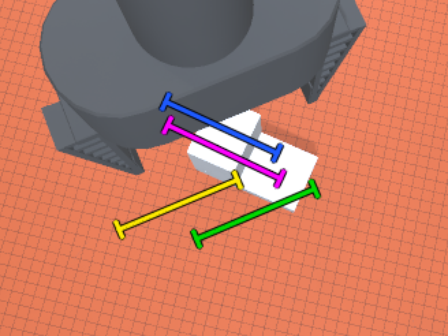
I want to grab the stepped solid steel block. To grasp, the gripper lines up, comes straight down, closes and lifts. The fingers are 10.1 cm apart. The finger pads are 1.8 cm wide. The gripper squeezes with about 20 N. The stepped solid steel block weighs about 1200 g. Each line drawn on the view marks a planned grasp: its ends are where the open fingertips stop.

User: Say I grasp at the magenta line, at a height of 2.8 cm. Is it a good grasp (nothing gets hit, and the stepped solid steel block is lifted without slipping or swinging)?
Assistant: Yes.
